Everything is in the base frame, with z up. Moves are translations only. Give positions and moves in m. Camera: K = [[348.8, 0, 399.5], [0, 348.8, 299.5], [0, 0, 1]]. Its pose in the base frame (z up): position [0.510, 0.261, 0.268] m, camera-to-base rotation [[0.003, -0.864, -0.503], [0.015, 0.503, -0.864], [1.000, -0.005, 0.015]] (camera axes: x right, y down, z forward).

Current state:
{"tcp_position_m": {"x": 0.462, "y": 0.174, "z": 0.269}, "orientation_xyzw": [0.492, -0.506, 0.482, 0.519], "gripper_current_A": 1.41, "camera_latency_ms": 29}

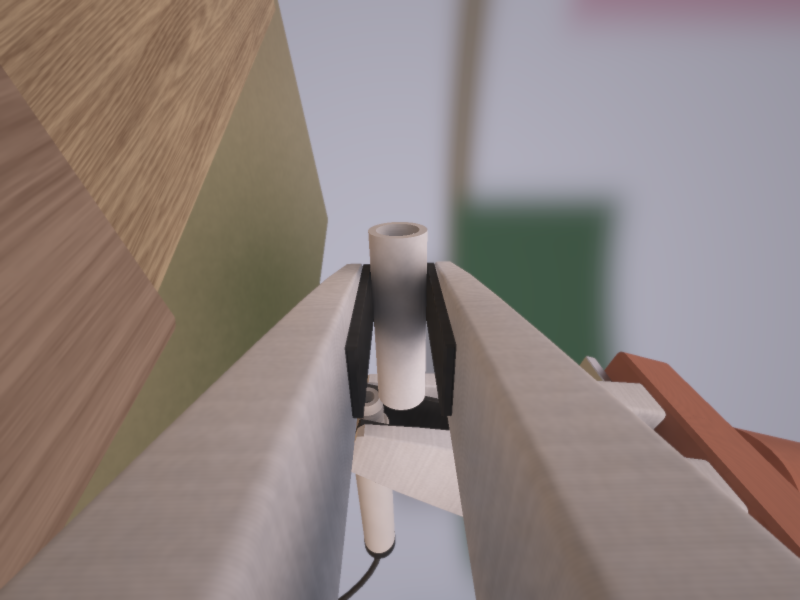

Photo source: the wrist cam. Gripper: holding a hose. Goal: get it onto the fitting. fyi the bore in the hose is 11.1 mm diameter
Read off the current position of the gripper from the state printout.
{"x": 0.462, "y": 0.174, "z": 0.269}
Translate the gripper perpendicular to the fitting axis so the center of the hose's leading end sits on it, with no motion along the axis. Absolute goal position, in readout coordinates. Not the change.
{"x": 0.462, "y": 0.174, "z": 0.258}
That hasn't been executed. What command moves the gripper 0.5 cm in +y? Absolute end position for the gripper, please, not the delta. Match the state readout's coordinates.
{"x": 0.462, "y": 0.179, "z": 0.269}
